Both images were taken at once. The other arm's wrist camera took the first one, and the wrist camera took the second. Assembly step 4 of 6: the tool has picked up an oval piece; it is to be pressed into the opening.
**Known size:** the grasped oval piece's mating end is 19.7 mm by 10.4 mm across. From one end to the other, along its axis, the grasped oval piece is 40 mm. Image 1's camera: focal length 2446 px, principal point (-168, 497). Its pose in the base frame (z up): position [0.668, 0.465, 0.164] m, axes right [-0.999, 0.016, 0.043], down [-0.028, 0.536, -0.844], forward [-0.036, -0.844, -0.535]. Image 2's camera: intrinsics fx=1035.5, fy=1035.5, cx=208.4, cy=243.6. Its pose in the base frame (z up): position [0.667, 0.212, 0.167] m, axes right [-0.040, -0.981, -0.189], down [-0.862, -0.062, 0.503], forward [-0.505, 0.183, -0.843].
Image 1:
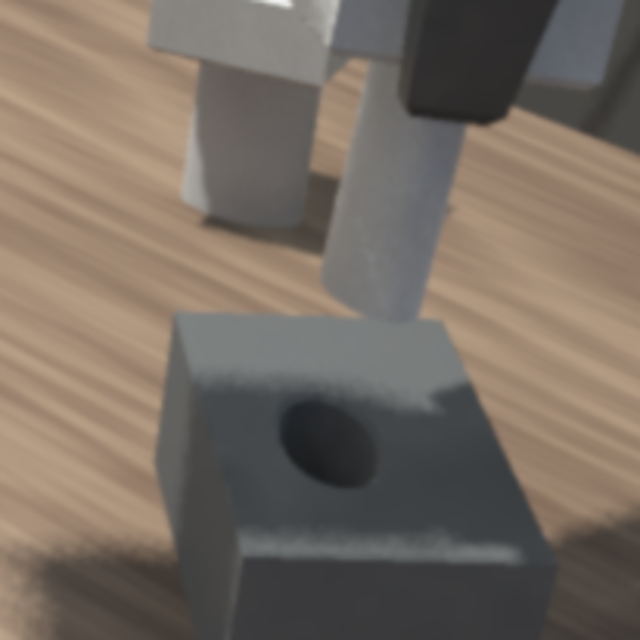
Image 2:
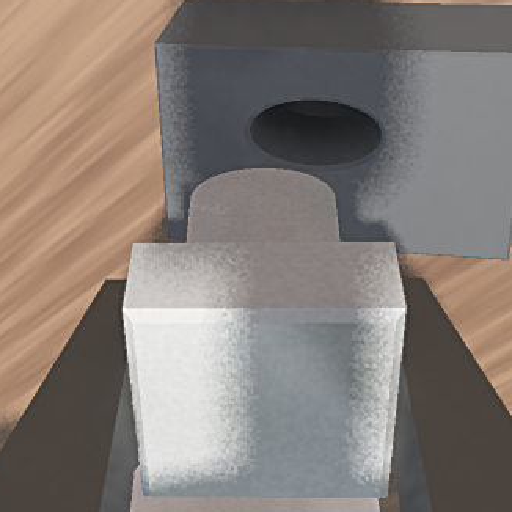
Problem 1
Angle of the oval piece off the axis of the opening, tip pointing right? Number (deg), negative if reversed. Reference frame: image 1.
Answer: -3
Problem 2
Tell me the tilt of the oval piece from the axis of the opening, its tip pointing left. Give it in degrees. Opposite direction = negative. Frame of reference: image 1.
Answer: 3
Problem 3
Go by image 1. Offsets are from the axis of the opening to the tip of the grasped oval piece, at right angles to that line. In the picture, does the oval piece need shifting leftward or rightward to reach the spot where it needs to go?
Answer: It needs shifting leftward.
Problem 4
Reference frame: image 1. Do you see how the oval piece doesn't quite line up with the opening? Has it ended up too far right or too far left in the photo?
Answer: It's ended up too far right.
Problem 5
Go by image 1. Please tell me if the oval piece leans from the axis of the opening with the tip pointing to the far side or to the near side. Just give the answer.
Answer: Near side
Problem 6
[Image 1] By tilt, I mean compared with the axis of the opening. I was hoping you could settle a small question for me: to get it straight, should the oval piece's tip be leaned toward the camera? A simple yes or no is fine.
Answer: No
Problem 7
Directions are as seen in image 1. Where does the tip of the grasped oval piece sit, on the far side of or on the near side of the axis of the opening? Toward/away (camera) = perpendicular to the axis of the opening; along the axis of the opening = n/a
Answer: Near side
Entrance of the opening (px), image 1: (329, 438)
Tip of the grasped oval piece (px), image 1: (369, 291)
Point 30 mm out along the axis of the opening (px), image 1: (371, 202)
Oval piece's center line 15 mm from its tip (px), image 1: (401, 159)
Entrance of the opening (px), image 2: (314, 135)
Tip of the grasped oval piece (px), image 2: (262, 200)
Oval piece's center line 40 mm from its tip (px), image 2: (263, 413)
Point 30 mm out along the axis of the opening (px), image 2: (290, 232)
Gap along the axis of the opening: 22 mm
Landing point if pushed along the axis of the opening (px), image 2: (283, 134)
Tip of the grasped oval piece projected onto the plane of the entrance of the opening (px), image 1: (338, 460)
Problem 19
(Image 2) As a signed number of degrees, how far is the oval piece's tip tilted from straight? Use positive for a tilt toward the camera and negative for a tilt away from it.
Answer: +4°
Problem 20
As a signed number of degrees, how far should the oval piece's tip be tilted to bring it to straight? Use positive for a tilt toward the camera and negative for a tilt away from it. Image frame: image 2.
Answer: -4°
